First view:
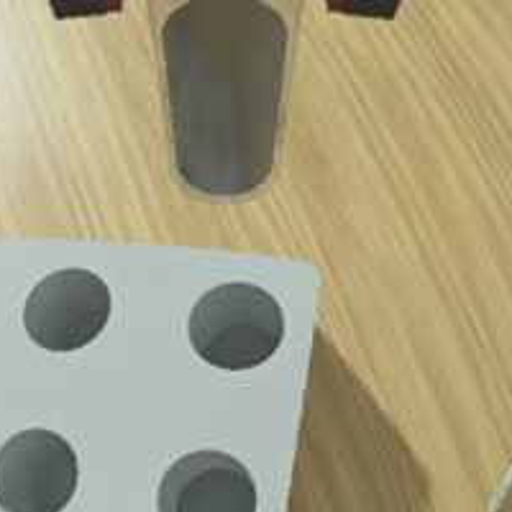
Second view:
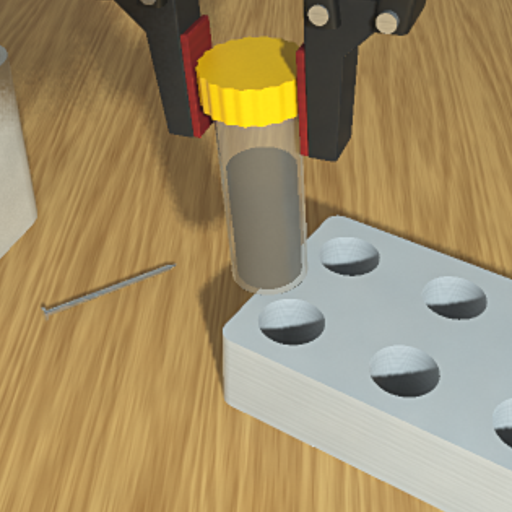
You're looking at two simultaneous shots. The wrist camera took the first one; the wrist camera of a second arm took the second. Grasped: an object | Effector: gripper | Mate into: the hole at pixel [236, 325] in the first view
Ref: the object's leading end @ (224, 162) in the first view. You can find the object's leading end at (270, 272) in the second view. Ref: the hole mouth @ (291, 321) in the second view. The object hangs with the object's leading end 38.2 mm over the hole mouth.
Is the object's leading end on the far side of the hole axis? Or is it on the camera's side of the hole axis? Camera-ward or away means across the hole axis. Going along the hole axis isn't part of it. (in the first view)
far side
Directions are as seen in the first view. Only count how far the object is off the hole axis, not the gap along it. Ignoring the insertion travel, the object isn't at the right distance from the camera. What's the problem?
It's too far from the camera.
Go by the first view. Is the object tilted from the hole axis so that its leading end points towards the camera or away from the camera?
towards
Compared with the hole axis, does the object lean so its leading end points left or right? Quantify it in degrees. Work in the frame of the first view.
4.9° left
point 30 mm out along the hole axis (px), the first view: (226, 273)
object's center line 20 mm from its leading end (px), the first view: (224, 98)
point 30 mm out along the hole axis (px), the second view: (295, 252)
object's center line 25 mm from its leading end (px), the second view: (264, 203)
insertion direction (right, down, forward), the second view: [-0.03, 0.74, 0.67]
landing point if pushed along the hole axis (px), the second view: (266, 362)
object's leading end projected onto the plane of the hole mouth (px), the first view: (237, 246)
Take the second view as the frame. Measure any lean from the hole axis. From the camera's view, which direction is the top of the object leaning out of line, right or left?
Left
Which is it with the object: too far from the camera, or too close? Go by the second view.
Too close to the camera, 20 mm.
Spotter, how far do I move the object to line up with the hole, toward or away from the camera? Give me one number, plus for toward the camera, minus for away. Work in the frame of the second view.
-20 mm
